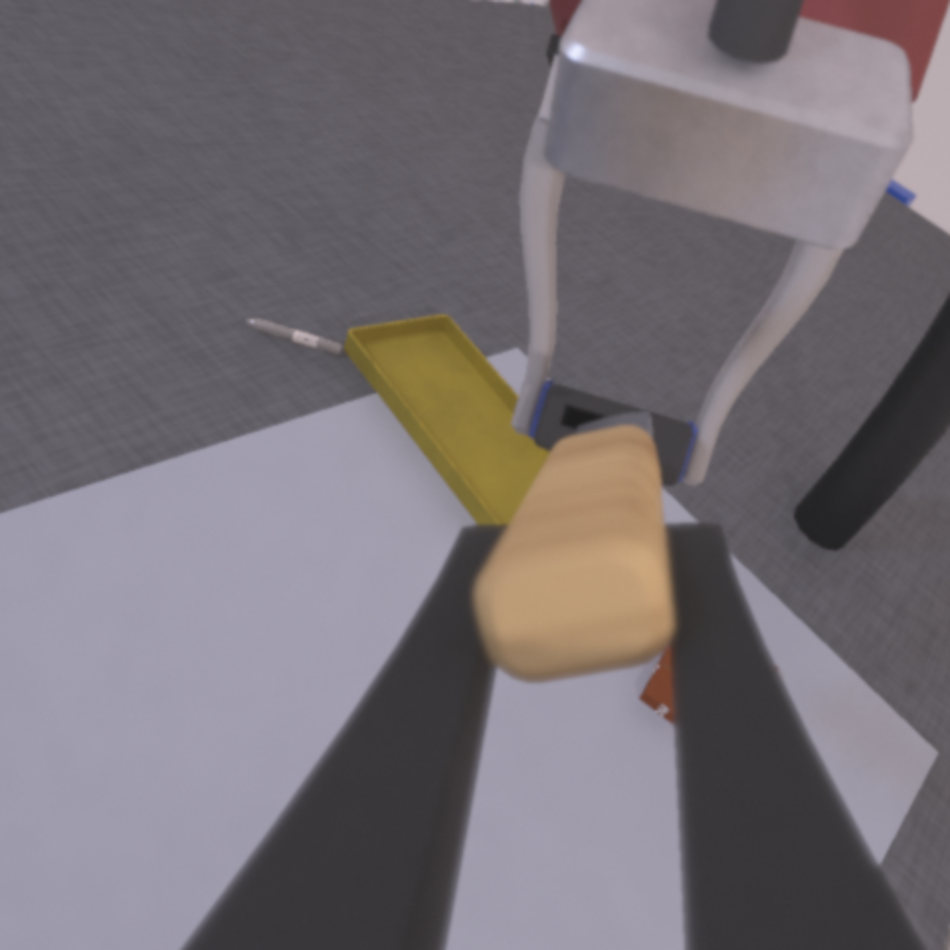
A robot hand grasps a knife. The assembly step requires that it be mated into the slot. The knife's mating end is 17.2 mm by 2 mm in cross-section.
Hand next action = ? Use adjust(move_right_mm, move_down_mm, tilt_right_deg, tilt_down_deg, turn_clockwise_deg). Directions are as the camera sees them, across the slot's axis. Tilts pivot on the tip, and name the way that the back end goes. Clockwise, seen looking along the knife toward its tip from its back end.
adjust(-3.4, 1.5, 4, -11, 29)
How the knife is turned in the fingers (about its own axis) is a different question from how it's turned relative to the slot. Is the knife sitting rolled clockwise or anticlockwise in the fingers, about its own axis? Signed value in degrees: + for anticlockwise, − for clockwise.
+11
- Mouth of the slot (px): x=600, y=425
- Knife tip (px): x=615, y=417
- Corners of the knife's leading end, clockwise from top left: x=604, y=418, x=625, y=413, x=626, y=417, x=605, y=421
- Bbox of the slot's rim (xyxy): [559, 403, 641, 447]
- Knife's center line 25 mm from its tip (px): x=611, y=436
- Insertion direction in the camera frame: [0.04, 0.04, 1.00]
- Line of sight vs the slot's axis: 2 degrees
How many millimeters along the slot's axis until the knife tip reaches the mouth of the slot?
Unclear from nearly end-on: roughly 6 to 29 mm. A side view would settle it.
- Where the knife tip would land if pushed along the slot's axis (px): x=612, y=420
